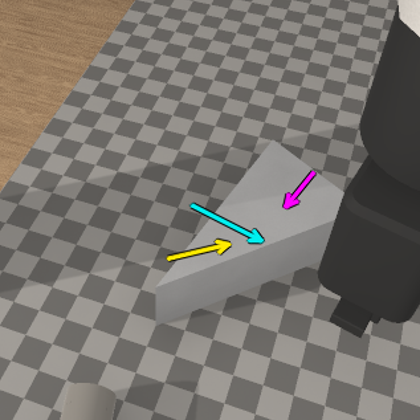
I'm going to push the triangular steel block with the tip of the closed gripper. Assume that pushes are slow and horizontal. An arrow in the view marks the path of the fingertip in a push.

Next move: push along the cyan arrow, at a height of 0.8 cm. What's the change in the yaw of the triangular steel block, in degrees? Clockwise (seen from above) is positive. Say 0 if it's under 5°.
0
